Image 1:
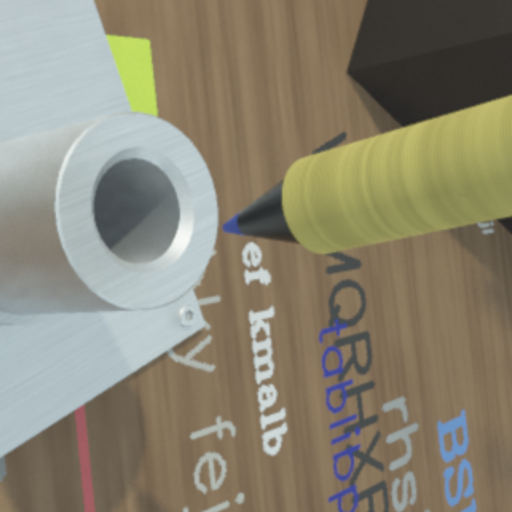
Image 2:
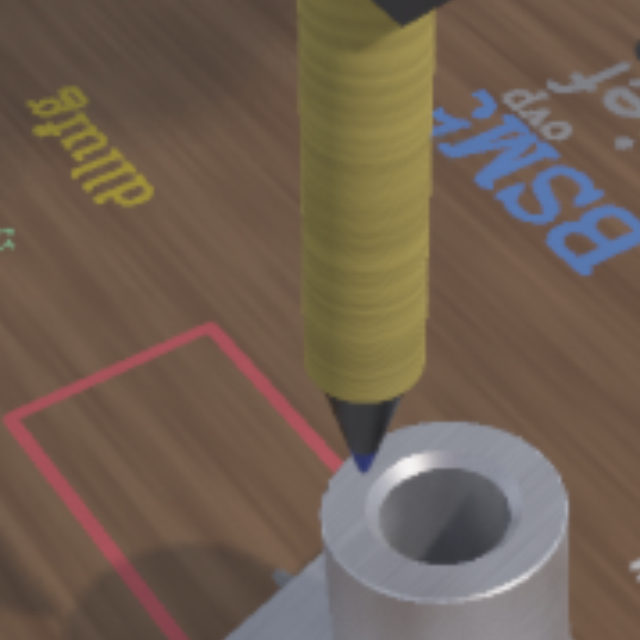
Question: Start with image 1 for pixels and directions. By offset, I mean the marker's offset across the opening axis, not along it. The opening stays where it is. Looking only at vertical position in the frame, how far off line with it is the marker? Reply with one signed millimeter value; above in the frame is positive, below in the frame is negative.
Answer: -5 mm
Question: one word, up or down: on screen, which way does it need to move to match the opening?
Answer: up
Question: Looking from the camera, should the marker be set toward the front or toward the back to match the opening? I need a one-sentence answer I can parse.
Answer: It should be set toward the front.
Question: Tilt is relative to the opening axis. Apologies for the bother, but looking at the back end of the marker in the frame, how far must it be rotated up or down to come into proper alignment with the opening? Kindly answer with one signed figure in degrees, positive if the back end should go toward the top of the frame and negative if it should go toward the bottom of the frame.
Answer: -5°
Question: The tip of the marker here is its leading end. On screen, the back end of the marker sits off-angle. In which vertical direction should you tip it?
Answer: Down
